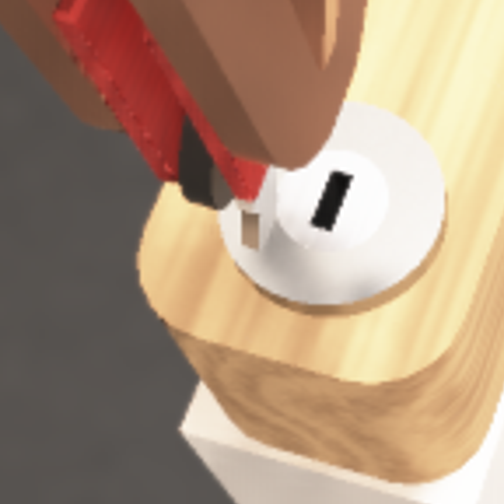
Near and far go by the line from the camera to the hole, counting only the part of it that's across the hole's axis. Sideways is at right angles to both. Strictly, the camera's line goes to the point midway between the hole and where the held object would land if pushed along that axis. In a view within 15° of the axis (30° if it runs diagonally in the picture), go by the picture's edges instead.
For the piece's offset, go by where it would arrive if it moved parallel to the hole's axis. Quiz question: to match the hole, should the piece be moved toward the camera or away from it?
Away from it
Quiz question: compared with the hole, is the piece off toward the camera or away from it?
Toward it
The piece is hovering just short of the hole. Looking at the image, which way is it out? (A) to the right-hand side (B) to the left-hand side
B
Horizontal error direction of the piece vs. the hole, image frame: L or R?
L
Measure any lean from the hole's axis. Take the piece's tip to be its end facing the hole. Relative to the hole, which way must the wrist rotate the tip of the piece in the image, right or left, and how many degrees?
Right, 7 degrees
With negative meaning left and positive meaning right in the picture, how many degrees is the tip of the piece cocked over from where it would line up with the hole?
-7°
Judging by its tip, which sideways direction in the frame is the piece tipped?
Left
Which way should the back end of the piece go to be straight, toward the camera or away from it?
Away from the camera, by 6°.
